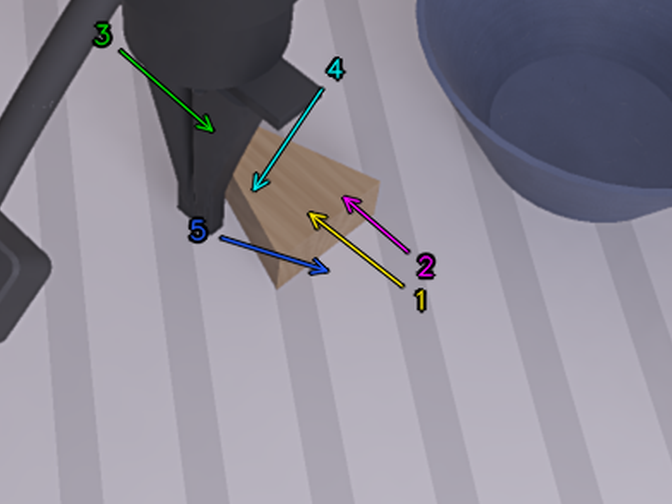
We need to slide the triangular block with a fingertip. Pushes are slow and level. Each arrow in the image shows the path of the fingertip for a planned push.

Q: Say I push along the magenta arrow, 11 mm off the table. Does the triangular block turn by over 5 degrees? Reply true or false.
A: true
